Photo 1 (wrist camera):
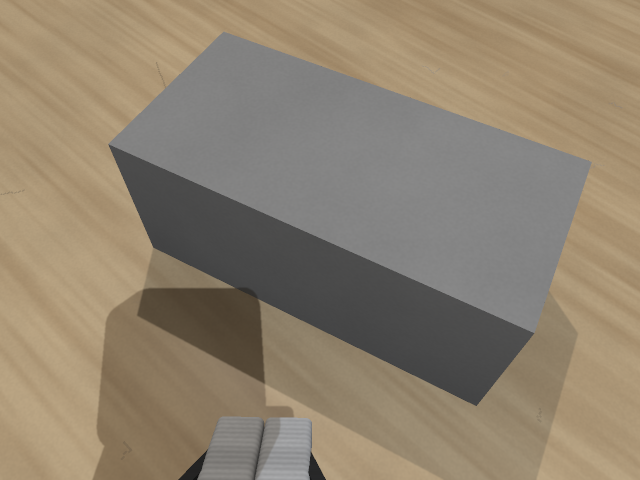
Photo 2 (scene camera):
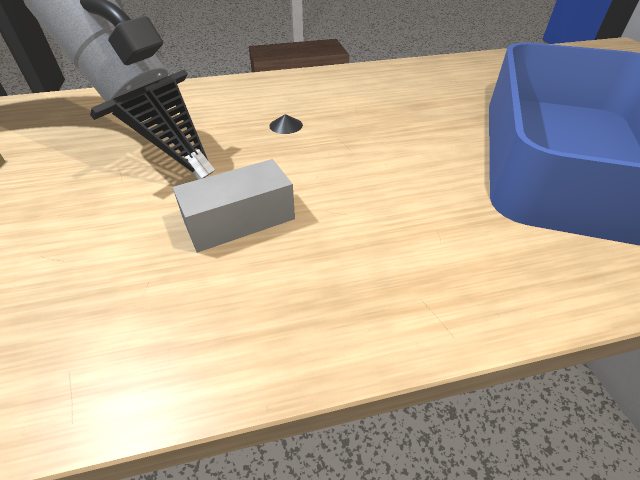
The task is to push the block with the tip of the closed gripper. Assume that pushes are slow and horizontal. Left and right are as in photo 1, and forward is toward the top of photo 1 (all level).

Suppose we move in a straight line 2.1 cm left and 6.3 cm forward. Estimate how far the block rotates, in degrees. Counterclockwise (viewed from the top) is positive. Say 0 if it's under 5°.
-18
